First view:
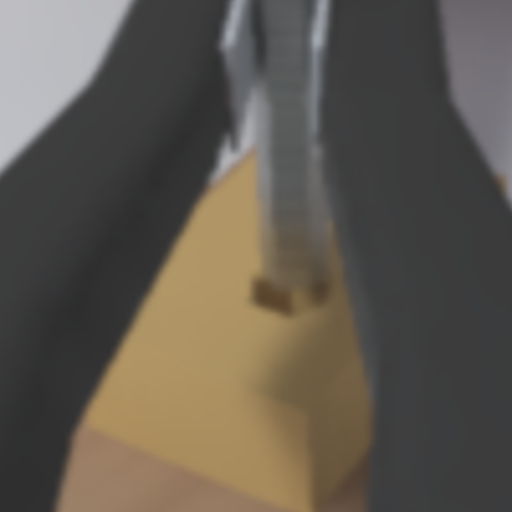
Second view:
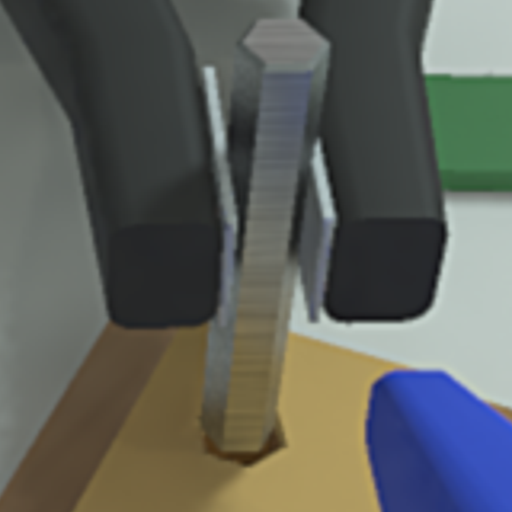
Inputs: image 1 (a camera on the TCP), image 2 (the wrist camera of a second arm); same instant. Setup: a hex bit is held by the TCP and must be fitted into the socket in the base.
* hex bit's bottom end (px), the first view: (296, 274)
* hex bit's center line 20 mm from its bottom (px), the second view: (258, 254)
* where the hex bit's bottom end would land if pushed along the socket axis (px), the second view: (236, 437)
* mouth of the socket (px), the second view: (241, 432)
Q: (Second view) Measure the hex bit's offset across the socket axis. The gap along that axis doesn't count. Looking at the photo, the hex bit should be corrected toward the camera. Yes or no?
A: No
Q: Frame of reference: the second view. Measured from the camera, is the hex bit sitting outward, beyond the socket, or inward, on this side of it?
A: Inward
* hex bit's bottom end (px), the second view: (237, 428)
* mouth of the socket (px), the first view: (290, 288)
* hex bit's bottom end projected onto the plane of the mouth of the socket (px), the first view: (296, 284)
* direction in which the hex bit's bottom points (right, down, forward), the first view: [-0.02, 0.89, 0.45]
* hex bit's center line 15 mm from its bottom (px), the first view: (291, 127)
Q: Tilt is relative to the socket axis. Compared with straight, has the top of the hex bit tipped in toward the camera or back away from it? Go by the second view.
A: It has tipped 2.3 degrees in toward the camera.
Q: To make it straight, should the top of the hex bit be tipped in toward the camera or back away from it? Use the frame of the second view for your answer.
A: It should be tipped 2.3 degrees back away from the camera.
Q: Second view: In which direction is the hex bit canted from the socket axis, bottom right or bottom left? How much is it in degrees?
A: 0.6° left
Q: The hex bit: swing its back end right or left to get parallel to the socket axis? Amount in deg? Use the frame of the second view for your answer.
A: 0.6° left
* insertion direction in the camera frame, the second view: [0.02, 0.68, 0.73]
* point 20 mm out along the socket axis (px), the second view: (260, 252)
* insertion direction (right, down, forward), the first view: [-0.02, 0.87, 0.49]
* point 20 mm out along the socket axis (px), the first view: (282, 95)
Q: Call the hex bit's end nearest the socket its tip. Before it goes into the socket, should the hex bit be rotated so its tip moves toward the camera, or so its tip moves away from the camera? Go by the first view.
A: It should be rotated so its tip moves away from the camera.
